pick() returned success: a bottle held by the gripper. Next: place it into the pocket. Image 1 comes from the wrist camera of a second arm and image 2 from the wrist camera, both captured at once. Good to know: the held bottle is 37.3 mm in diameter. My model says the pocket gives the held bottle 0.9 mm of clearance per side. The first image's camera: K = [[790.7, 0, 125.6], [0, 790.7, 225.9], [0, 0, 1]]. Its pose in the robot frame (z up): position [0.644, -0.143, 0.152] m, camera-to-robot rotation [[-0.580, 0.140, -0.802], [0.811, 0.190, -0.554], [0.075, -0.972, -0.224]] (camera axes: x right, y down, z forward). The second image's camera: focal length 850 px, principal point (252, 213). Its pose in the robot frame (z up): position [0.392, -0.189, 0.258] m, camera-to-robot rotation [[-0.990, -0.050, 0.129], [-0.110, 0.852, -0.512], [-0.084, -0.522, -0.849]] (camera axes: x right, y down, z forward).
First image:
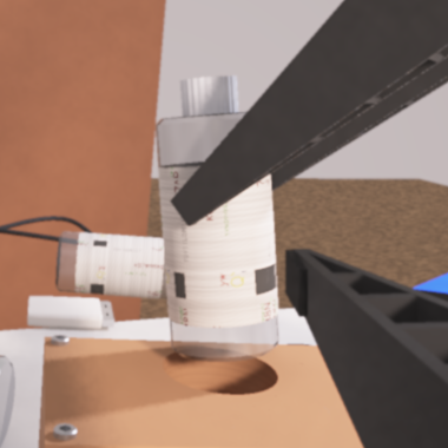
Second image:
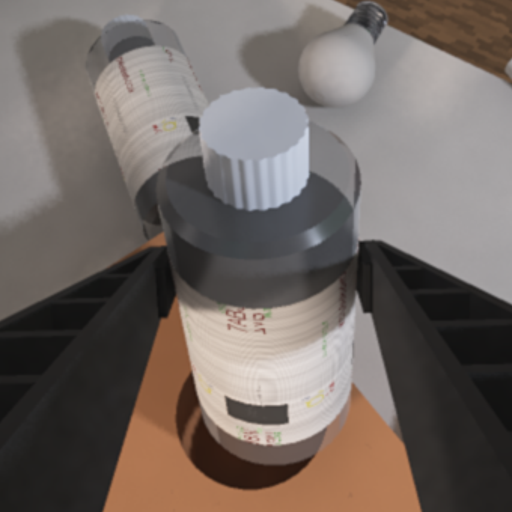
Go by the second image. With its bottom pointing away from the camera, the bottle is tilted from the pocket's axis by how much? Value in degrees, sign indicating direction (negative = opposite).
-10

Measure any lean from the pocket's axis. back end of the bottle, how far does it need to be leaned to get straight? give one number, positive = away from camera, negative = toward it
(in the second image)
-10°

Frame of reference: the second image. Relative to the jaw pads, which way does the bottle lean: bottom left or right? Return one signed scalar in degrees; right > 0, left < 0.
1

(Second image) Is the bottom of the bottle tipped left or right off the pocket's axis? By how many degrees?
3° left

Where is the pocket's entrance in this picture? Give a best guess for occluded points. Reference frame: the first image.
(219, 369)

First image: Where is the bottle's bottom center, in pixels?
(225, 347)

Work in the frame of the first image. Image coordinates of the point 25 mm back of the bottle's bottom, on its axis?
(220, 276)

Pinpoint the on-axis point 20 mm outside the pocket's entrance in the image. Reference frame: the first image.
(226, 313)

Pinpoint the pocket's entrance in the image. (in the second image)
(251, 411)

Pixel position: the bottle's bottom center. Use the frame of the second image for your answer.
(275, 398)

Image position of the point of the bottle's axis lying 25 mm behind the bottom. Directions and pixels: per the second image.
(270, 342)

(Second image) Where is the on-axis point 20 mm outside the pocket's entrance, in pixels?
(244, 384)

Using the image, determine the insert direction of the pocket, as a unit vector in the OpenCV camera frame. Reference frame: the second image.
[0.08, 0.52, 0.85]

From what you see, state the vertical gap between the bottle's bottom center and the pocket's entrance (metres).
0.006

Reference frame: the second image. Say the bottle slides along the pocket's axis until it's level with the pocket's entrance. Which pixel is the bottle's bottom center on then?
(276, 405)

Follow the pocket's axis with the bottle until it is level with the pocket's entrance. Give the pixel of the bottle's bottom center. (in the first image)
(223, 362)

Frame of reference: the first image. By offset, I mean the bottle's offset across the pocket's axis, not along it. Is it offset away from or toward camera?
Away

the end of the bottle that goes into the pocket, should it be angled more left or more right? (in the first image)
left

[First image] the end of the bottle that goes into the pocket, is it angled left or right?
right
